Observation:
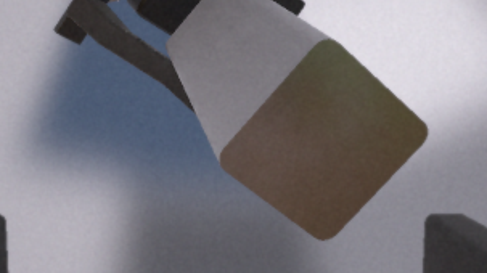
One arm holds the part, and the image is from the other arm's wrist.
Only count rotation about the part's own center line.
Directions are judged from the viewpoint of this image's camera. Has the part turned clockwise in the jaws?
yes
